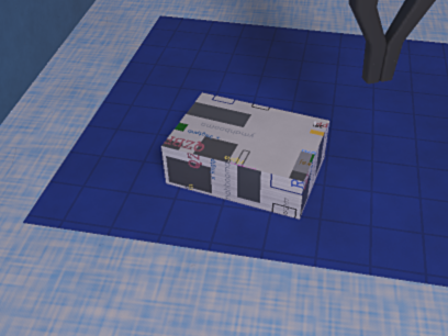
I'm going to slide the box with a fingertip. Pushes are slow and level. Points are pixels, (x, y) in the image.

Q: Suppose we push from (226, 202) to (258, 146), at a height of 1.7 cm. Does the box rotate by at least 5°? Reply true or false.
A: true
